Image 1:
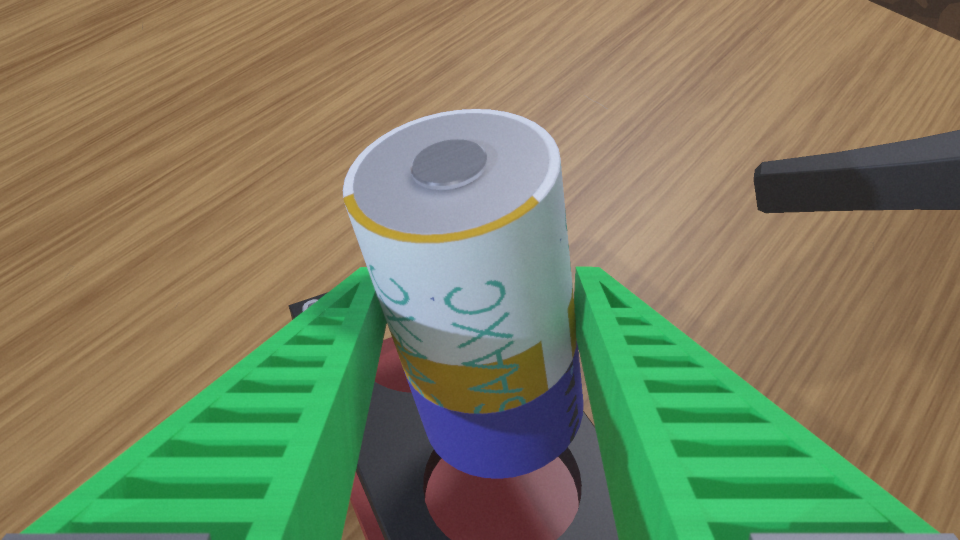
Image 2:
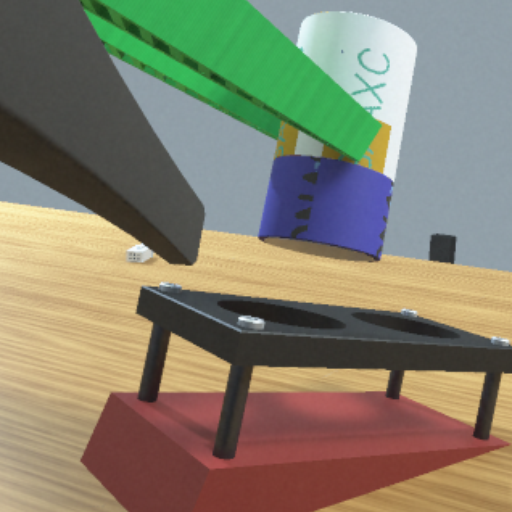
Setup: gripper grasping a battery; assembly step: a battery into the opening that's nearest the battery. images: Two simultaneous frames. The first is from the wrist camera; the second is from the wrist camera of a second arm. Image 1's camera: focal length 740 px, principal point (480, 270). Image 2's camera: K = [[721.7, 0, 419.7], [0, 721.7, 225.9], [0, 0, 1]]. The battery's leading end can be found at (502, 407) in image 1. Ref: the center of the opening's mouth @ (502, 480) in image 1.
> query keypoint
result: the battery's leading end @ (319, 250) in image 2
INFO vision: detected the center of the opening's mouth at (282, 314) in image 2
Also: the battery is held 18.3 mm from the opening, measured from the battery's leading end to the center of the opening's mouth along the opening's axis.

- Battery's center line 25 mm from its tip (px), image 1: (485, 327)
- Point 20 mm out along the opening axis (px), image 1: (504, 428)
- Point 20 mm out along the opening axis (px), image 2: (298, 240)
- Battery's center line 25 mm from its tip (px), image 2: (336, 161)
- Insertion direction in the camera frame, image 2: [-0.20, 0.98, -0.02]
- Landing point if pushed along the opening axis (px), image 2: (305, 317)
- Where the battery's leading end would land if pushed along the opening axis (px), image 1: (501, 456)
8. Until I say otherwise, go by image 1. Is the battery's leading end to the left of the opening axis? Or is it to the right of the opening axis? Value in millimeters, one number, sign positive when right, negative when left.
0
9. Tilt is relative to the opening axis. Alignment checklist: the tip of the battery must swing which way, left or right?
left
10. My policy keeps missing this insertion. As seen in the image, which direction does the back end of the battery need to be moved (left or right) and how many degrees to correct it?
Right, 9 degrees
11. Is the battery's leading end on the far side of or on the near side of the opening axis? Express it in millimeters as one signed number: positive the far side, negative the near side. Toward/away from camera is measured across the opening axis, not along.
6
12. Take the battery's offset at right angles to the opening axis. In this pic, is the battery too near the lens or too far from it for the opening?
Too far
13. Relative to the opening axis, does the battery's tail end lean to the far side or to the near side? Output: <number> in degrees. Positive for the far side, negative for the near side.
0
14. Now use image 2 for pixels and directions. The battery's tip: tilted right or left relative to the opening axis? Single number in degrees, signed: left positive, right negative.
-1
